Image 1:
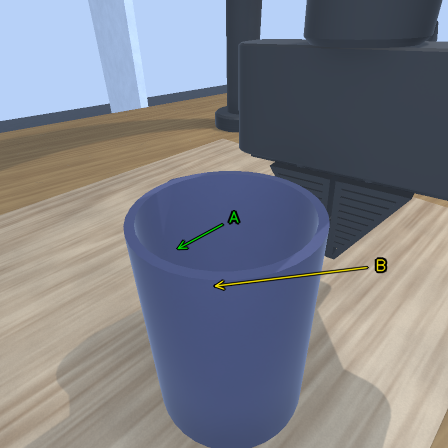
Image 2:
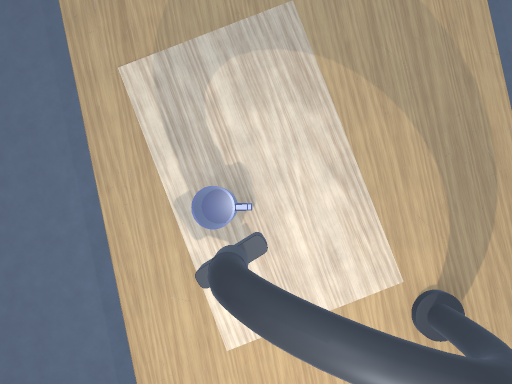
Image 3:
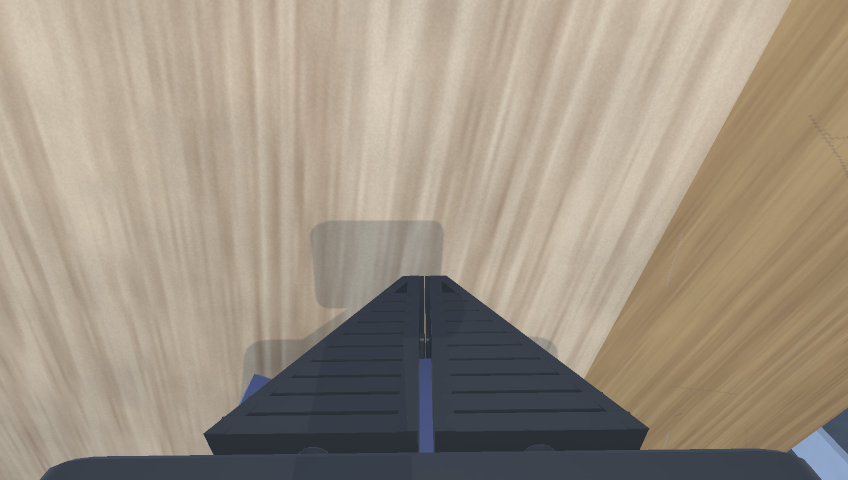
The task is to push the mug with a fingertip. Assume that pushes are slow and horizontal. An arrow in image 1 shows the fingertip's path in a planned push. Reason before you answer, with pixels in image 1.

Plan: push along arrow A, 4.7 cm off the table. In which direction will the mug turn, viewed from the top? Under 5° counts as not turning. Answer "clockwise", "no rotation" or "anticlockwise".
Center of mass: (223, 306)
Path: (222, 224) to (178, 248)
Looking along the push, its line passes 4.5 cm right of the center of mass.
Pushing on the right turns it counterclockwise.
Answer: anticlockwise
